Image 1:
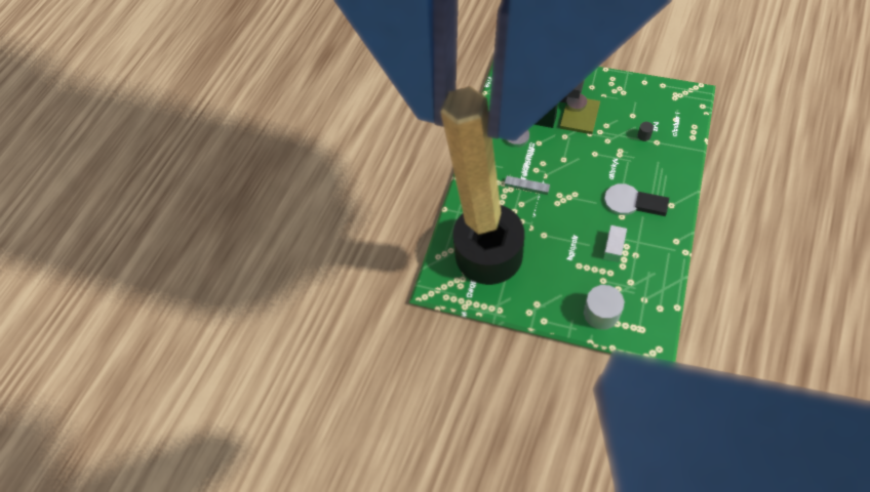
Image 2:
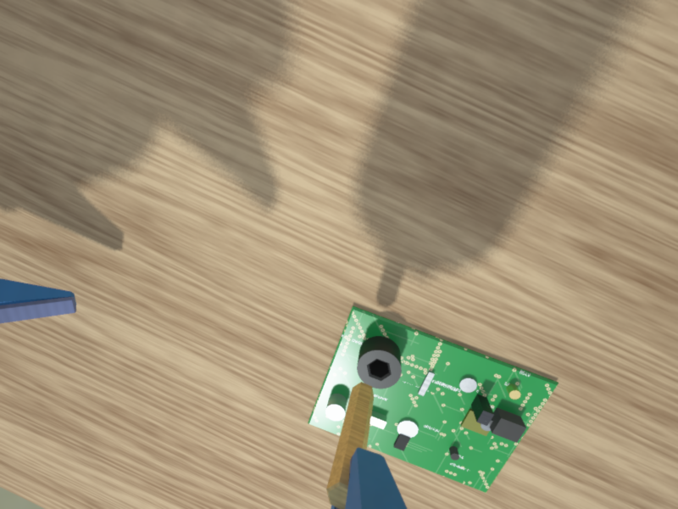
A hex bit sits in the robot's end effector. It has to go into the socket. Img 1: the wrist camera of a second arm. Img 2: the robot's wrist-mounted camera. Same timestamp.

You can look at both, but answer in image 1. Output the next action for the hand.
Tilt the hex bit's rear end 3.8° to the right and 2.9° further from the camera, pivoting on its tip. Shift the hex bit 1.0 mm to the right and 4.5 mm further from the camera. Then slide it straight in.
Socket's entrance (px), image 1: (488, 233)
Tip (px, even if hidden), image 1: (483, 219)
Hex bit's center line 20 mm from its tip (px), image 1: (473, 162)
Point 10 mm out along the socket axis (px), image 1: (488, 208)
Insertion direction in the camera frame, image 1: [0.08, 0.48, 0.87]
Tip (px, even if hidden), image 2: (363, 391)
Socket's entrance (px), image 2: (378, 369)
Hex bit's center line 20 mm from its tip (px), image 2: (353, 440)
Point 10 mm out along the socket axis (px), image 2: (378, 389)
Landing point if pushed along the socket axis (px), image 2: (366, 365)
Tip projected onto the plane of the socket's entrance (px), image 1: (484, 251)

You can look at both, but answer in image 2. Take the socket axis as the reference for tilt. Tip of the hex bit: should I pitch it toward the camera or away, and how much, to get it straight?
Toward, 3.9°

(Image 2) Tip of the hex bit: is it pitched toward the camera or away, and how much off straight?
Away, 3.9°

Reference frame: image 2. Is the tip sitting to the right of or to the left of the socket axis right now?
Left
